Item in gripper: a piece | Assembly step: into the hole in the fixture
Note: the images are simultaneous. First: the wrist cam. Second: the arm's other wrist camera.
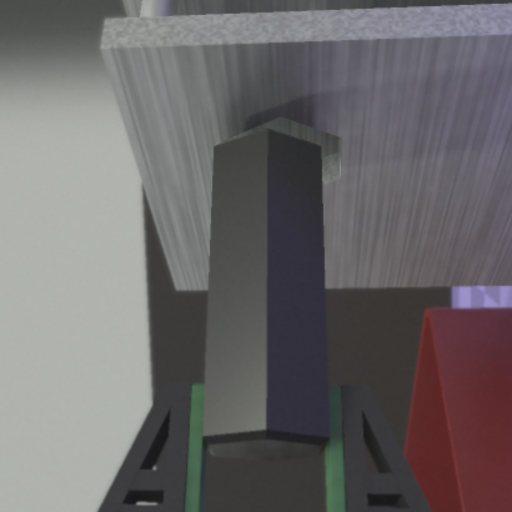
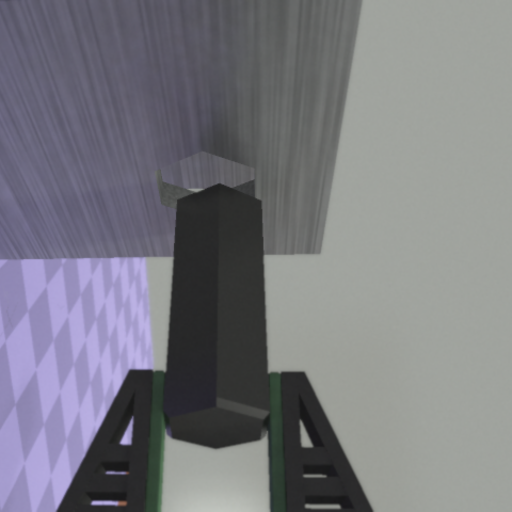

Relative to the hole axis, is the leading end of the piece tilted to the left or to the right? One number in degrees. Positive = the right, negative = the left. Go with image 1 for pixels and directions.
0
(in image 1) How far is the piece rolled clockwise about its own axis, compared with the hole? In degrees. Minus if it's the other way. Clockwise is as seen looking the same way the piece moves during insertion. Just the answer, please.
3
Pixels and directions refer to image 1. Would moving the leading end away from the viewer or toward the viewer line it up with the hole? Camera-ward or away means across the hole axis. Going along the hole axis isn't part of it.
away
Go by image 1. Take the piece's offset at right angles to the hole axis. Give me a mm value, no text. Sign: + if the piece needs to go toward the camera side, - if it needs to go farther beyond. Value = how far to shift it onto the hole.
-4
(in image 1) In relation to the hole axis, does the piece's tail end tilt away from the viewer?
yes
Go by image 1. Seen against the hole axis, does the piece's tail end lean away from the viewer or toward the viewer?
away
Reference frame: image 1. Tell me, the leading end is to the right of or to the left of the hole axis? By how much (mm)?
left, 2 mm
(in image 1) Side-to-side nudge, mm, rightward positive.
2 mm
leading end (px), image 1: (267, 157)
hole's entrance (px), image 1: (283, 160)
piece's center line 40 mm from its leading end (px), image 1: (265, 440)
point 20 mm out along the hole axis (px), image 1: (283, 278)
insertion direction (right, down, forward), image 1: [0.02, -0.86, 0.52]
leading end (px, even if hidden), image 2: (219, 212)
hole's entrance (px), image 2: (206, 187)
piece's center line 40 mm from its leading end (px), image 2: (216, 421)
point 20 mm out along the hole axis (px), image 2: (204, 286)
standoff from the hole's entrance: 3 mm
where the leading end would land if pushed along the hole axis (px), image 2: (219, 201)
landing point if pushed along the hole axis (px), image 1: (267, 143)
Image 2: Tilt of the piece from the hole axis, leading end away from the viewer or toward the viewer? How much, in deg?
away, 7°
